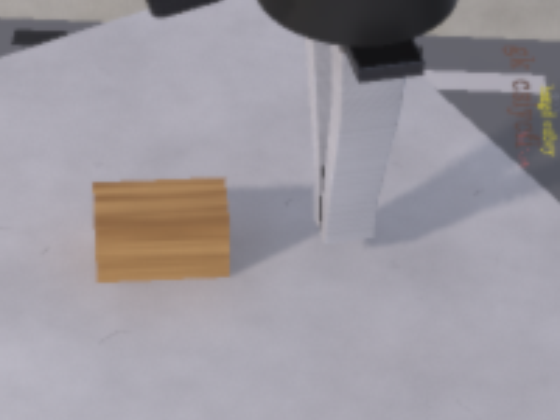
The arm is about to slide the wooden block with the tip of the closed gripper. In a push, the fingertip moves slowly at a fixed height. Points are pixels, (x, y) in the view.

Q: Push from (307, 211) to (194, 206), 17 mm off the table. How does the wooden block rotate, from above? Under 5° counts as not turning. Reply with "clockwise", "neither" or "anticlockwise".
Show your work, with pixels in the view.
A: In the view, it goes mostly left.
The center of mass is at (161, 229). Projected to the push's height, it's at (161, 221).
The push's line passes above the center of mass.
Pushing left, above the center of mass, turns it counterclockwise.
Answer: anticlockwise
